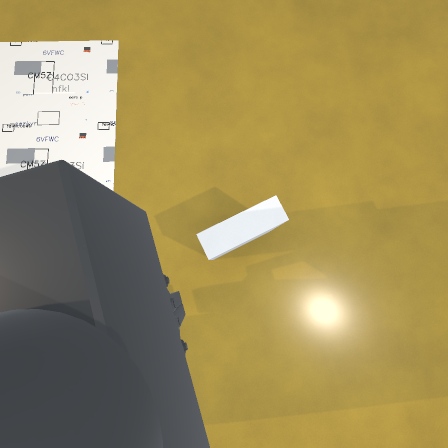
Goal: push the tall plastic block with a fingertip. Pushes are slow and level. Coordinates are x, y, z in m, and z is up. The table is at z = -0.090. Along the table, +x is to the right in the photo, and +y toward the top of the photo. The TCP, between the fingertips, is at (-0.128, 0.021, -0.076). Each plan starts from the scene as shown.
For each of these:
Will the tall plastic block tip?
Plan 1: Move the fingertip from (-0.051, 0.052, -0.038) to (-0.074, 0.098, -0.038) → Yes.
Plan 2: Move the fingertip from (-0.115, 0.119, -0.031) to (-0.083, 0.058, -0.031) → Yes.
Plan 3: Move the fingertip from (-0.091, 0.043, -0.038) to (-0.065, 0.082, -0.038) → Yes.
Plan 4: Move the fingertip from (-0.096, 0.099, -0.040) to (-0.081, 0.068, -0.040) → Yes.
